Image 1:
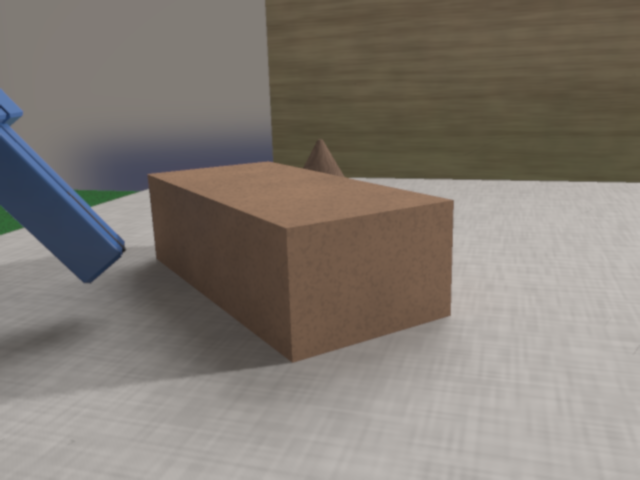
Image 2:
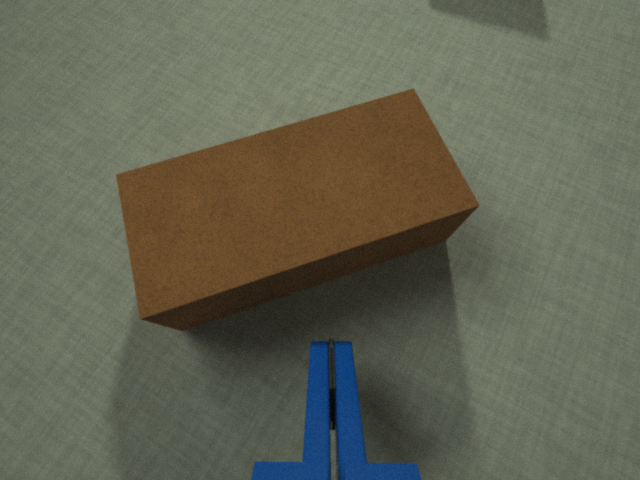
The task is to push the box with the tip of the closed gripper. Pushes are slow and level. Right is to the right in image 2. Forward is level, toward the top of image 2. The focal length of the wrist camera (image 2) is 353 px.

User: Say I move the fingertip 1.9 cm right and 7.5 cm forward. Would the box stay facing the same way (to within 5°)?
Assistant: No.

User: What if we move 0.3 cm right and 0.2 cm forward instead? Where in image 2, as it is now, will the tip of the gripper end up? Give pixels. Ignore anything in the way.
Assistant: [338, 351]

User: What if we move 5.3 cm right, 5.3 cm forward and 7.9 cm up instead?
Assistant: [544, 126]
